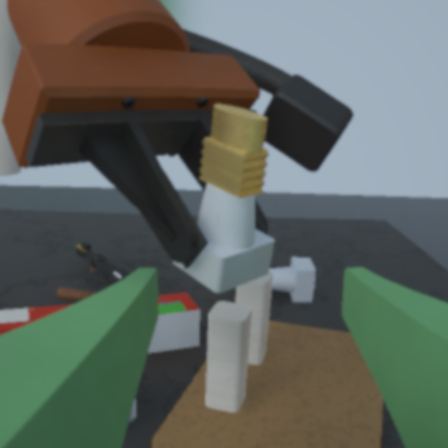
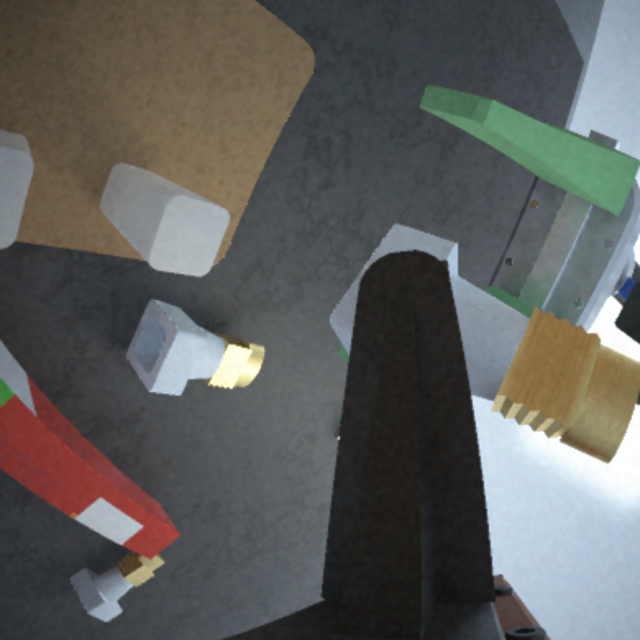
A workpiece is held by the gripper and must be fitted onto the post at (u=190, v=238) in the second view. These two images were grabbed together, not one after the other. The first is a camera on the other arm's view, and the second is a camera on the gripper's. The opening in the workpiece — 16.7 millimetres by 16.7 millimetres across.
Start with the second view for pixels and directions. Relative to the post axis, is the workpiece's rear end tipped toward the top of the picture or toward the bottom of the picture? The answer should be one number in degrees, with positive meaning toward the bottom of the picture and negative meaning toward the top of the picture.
-7

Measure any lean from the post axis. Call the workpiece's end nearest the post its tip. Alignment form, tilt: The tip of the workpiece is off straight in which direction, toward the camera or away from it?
The tip is off straight by 5° toward the camera.

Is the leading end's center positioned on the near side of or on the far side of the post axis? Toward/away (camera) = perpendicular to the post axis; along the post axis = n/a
Far side

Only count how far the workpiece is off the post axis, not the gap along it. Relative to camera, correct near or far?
Near

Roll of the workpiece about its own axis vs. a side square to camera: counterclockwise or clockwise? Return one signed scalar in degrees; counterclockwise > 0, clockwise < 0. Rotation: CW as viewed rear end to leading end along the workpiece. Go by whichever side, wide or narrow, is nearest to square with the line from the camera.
-24

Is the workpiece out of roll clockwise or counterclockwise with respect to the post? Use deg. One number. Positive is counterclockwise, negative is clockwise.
-30
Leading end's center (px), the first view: (220, 268)
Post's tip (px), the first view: (230, 310)
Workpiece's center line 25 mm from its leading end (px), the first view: (228, 201)
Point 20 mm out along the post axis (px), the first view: (233, 266)
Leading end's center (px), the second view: (375, 300)
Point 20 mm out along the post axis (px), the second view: (241, 274)
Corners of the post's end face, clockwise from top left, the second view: (172, 191), (233, 211), (207, 278), (145, 268)
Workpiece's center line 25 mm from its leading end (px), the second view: (487, 348)
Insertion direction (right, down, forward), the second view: [-0.76, -0.49, 0.44]
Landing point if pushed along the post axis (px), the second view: (286, 249)
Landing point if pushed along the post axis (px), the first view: (217, 343)

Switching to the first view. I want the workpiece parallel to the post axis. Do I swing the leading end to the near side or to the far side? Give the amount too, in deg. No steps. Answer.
8° to the near side

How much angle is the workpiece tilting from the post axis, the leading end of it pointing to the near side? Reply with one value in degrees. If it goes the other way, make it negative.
-8
